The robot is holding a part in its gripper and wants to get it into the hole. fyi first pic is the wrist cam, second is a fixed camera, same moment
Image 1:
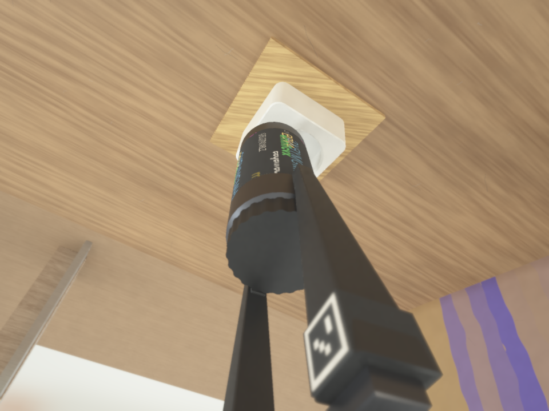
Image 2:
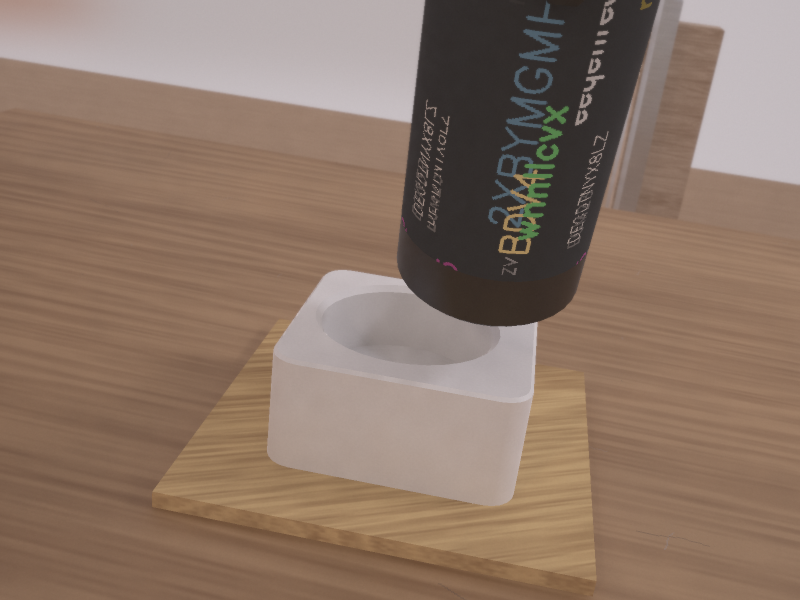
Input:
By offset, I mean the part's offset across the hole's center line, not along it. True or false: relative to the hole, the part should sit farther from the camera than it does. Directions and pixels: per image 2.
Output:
True

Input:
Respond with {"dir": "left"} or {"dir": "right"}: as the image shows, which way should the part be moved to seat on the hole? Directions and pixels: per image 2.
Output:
{"dir": "left"}

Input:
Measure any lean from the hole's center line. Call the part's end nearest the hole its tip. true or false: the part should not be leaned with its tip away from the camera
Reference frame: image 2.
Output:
true

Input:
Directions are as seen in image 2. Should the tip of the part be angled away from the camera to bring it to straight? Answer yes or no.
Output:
no
